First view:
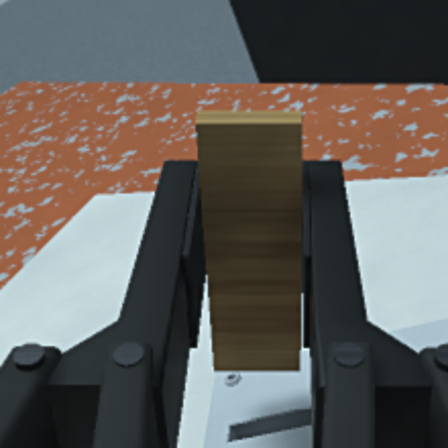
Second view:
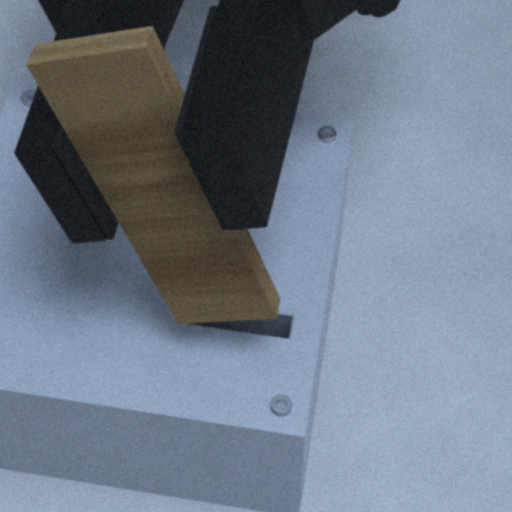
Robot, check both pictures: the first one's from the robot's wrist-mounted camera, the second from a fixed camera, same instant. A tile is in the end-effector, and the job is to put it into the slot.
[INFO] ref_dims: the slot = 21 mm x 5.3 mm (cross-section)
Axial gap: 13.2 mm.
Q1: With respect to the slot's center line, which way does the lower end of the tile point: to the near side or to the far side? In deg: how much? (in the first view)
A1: 12° to the far side

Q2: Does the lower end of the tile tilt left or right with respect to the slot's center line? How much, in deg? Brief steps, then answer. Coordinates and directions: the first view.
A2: Lower end at [257, 364]
50 mm back along its center line: [251, 192]
If it were straight, that would be at [179, 188]
The difference has a component of 62.9 px right
At about 4.84 px/mm, that's 62.9 / 4.84 = 13.0 mm
Its upper end leans asin(13.0 / 50) = 15° that way, so its lower end points left
Answer: 15° left

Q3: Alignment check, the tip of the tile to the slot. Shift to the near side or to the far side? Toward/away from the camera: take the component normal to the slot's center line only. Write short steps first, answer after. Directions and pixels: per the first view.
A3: The first view: lower end at [257, 364], slot at [270, 424]
The second view: lower end at [229, 312], slot at [240, 319]
Let g be the gap along the axis, d the offset away from the first view's camera, and s the offset to the right in the first view
s ≈ 2.9 mm
In the first view it looks 13.5 mm out along the axis: 0.75 g + 0.66 d - 0.01 s = 13.5
In the second view it looks 1.4 mm out along the axis: 0.49 g - 0.86 d - 0.13 s = 1.4
Solving: g = 13.2 mm, d = 5.5 mm
Answer: Near side

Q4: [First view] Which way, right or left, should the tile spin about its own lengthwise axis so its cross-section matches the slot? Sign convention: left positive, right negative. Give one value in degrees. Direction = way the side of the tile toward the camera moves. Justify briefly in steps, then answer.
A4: Across its lower end, its midline runs from [214, 364] to [300, 364]
Matched to the slot, that would run from [214, 363] to [300, 365]
So it's rolled about 1° right
Answer: 1

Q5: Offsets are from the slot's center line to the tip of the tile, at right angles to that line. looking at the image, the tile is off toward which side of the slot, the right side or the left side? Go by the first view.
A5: the right side

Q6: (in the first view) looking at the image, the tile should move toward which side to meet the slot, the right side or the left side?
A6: the left side
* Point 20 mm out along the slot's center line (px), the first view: [241, 361]
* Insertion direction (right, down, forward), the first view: [0.32, 0.84, 0.44]
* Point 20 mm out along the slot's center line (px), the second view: [238, 267]
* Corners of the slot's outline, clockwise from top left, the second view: [192, 300], [292, 315], [288, 337], [187, 323]
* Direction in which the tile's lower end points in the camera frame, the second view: [0.32, 0.64, 0.70]
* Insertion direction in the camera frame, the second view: [0.03, 0.54, 0.84]
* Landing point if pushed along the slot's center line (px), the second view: [230, 344]
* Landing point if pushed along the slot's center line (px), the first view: [275, 404]
